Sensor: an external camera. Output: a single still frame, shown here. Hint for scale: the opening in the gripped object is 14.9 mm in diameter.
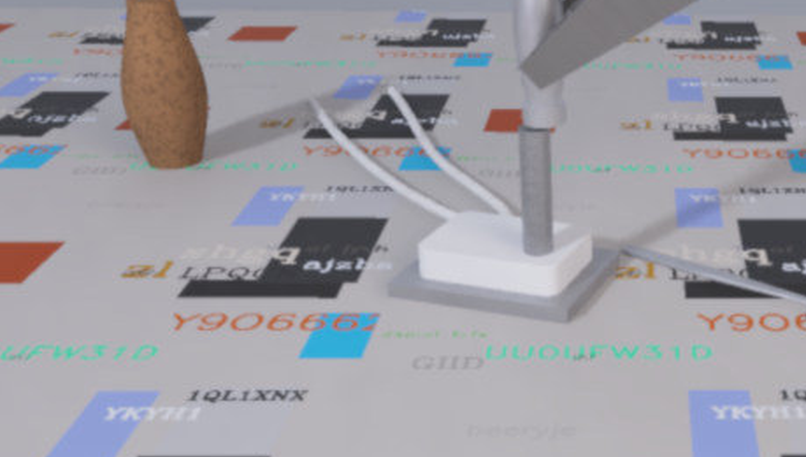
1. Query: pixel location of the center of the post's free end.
(534, 127)

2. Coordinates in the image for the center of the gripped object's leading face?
(544, 121)

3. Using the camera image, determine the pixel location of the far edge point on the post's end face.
(534, 122)

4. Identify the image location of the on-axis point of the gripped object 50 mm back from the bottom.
(538, 12)

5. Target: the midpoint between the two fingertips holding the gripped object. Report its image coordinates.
(532, 69)

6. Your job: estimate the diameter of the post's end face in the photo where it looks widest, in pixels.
32 px

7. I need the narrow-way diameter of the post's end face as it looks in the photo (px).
10 px

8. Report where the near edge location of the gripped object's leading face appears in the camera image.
(545, 128)

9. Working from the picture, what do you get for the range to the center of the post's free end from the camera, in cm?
57.6 cm

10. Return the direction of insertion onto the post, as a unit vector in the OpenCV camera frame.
[-0.02, 0.91, 0.41]

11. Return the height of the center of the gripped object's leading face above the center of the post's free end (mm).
2.2 mm

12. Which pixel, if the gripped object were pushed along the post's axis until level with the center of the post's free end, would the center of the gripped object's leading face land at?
(545, 126)

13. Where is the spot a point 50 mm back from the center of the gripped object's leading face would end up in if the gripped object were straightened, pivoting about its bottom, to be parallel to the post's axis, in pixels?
(541, 12)

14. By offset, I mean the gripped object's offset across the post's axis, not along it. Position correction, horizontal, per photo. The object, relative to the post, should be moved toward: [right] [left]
Left

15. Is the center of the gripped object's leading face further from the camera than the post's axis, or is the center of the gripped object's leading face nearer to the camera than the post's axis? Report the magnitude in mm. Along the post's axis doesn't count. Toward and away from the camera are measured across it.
Unclear from this view: somewhere between 3.0 mm nearer and 9.0 mm further. A closer look or another angle would help.

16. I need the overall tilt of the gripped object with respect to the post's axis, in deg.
2°
